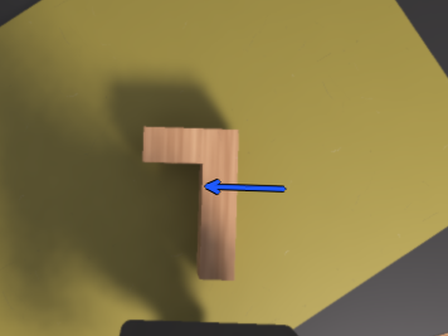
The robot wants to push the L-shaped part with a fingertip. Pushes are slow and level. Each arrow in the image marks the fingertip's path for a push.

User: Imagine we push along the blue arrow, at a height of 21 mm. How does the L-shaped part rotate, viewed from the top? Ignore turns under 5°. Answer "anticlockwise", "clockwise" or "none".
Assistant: none
